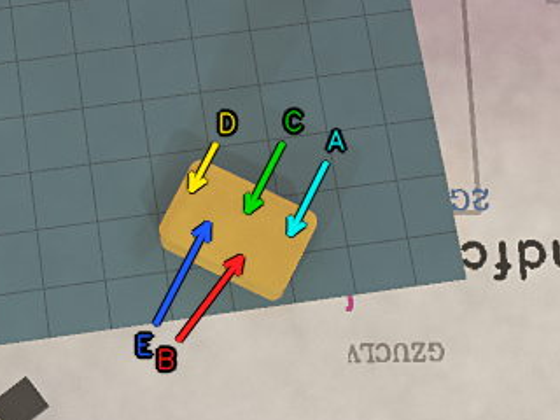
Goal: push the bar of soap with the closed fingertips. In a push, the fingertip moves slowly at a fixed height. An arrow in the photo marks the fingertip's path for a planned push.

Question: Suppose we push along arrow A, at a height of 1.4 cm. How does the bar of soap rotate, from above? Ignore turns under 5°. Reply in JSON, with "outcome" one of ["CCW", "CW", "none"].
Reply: {"outcome": "CW"}
